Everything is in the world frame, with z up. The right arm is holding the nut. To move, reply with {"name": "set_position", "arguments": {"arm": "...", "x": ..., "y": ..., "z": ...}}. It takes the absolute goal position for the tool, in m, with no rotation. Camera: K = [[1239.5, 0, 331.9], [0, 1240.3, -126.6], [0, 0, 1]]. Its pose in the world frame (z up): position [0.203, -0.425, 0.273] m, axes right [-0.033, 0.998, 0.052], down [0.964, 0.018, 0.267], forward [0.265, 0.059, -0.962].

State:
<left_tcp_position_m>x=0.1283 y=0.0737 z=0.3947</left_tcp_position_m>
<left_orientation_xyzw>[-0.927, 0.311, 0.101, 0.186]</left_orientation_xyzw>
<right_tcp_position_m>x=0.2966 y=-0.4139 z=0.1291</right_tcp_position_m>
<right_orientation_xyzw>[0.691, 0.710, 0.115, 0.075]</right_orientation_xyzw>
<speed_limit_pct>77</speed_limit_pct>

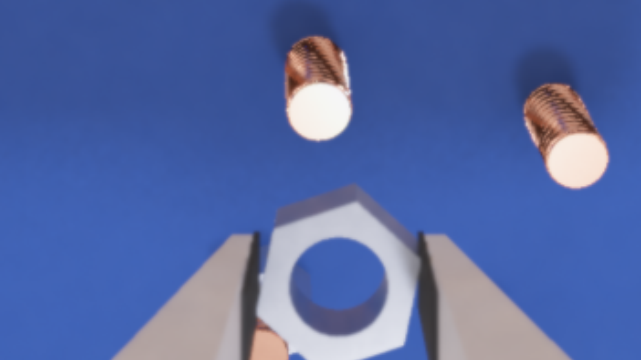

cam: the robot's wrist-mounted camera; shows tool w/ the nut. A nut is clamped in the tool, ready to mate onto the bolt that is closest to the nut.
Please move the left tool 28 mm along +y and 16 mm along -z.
{"name": "set_position", "arguments": {"arm": "left", "x": 0.1283, "y": 0.1017, "z": 0.3787}}
